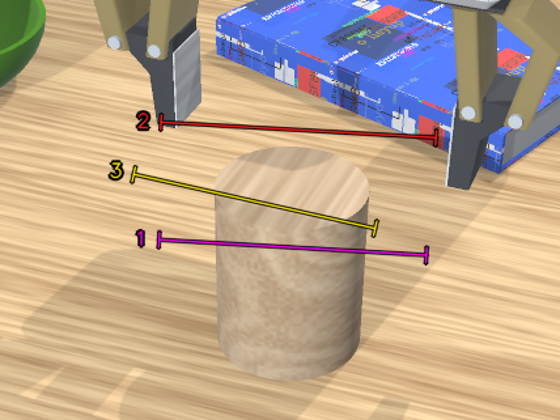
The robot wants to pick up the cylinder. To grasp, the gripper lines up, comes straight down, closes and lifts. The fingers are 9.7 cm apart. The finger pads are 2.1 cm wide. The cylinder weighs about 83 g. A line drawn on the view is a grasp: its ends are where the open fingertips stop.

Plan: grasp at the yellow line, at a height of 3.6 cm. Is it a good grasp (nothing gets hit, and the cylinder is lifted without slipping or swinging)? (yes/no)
no
